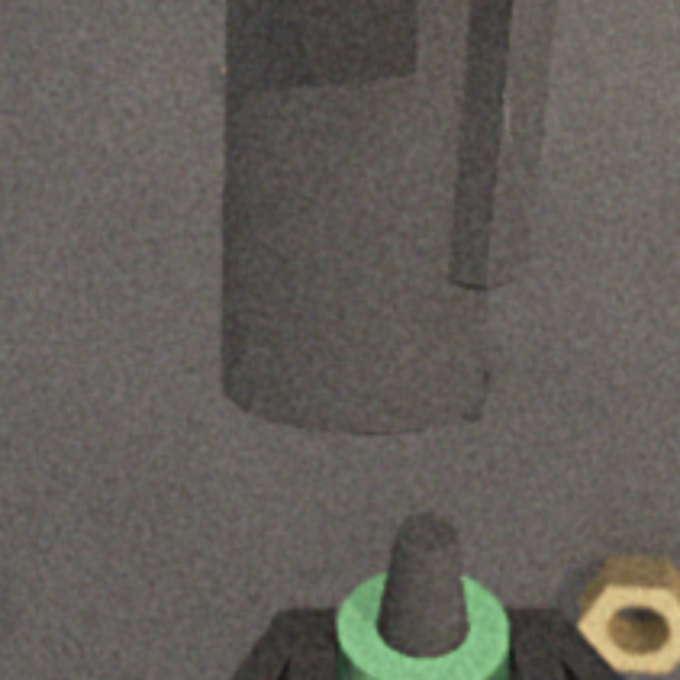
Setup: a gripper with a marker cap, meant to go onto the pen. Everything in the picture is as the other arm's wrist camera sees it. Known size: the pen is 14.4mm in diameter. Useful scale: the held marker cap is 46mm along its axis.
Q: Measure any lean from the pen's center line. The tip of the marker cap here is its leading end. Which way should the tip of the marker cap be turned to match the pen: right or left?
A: Right

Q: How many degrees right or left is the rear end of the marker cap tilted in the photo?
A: 3° right.

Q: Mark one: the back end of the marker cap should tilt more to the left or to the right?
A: left

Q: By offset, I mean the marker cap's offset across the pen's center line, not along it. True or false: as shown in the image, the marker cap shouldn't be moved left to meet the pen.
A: True

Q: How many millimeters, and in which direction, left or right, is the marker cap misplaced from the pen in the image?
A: 5.4 mm, left

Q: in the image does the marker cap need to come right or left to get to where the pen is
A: right

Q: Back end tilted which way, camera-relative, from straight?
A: Away from the camera.

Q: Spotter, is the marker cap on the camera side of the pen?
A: No

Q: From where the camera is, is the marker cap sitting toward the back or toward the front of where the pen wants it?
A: back

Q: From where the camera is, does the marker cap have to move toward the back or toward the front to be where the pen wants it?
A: front
